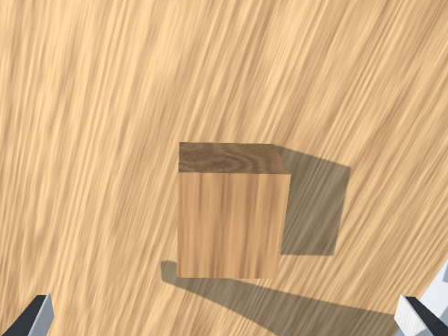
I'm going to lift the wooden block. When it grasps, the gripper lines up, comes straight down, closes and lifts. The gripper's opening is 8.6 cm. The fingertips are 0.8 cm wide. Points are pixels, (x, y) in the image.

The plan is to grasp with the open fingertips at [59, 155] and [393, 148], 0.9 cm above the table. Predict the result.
It's held firmly, and lifts cleanly.
